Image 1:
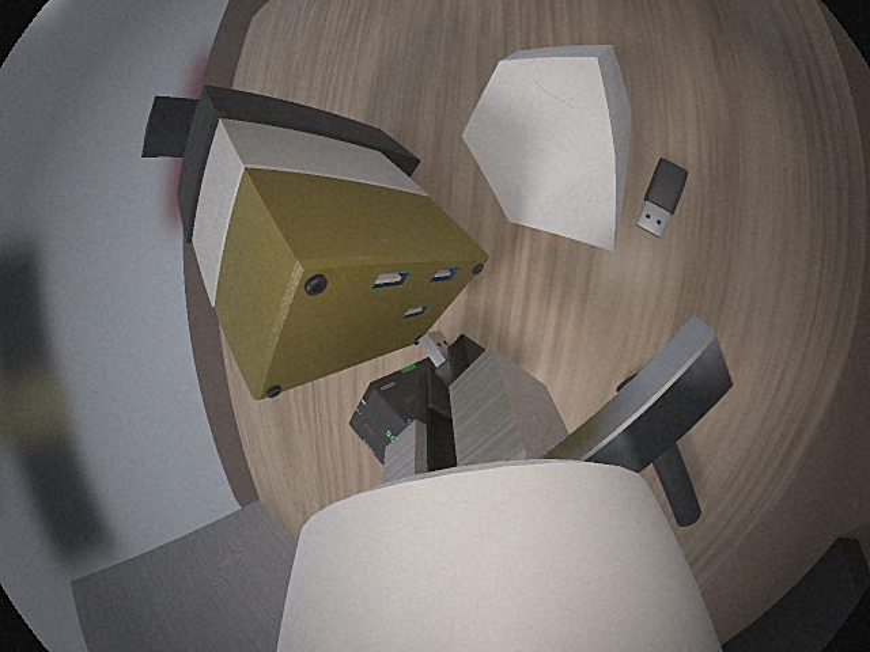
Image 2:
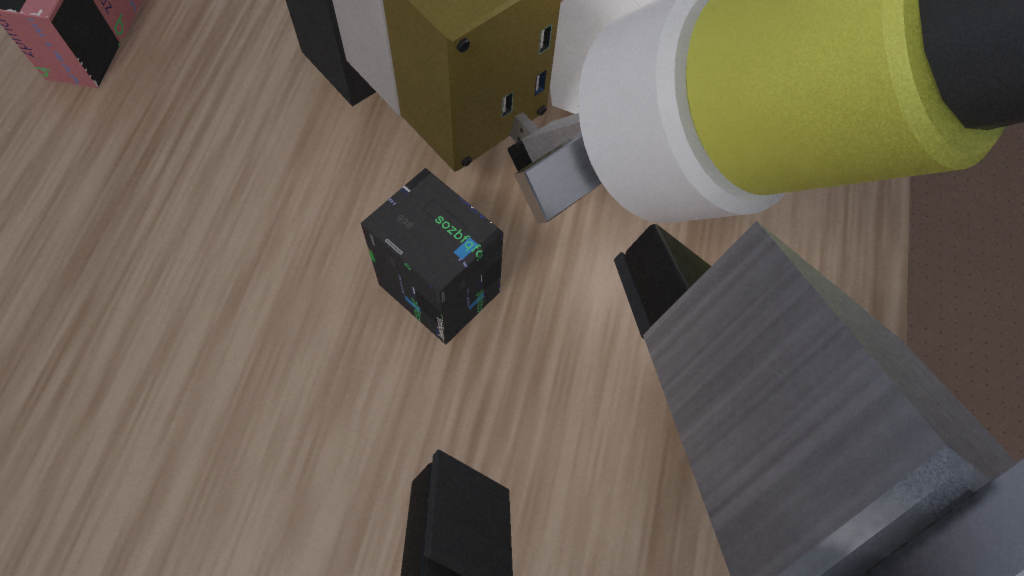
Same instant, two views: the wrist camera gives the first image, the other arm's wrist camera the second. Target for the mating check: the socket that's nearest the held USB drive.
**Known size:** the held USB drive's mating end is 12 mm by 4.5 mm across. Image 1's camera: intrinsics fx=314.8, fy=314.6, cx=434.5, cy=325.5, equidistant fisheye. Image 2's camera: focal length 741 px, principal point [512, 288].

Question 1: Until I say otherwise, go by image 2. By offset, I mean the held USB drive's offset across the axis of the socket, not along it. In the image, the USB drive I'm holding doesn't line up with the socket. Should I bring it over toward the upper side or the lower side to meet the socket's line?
upper

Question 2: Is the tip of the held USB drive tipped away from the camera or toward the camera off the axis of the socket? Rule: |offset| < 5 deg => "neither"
neither

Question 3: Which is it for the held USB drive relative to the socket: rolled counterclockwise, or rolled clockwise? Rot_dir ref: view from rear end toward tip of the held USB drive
clockwise

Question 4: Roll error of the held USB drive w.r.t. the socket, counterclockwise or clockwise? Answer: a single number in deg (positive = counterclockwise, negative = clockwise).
-12

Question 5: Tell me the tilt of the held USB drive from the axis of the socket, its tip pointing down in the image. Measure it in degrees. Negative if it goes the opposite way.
-3
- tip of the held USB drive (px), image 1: [429, 335]
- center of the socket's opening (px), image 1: [416, 311]
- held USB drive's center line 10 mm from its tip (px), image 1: [445, 357]
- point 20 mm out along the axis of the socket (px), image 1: [450, 354]
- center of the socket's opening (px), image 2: [507, 105]
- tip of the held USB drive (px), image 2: [516, 123]
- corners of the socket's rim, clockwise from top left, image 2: [503, 98], [512, 92], [511, 111], [502, 117]
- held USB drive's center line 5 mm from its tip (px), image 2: [523, 131]
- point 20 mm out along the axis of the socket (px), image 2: [538, 135]
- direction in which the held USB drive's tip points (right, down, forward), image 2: [-0.60, -0.74, 0.31]
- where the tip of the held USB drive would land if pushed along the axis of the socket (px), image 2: [502, 109]
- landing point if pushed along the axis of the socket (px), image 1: [414, 316]

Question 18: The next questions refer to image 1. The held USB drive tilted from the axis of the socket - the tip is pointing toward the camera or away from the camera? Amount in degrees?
toward, 2 deg
